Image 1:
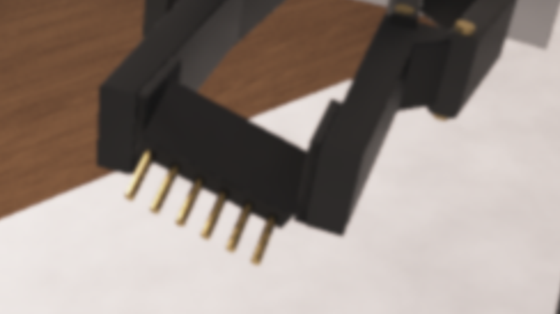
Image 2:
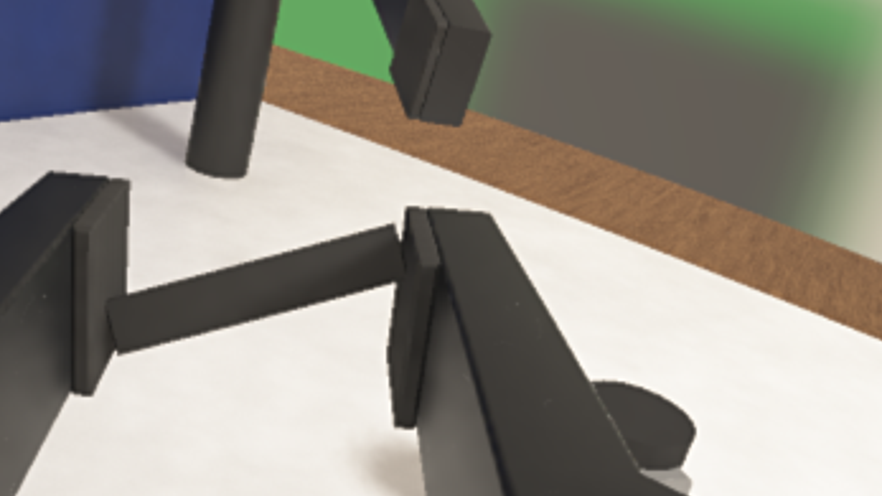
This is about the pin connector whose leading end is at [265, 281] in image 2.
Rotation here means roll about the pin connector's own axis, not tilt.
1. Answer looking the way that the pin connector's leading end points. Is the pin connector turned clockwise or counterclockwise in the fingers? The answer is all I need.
Counterclockwise
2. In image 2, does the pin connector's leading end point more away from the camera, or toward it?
Away
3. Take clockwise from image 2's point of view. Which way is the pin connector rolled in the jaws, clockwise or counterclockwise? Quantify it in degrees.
Counterclockwise, 20°
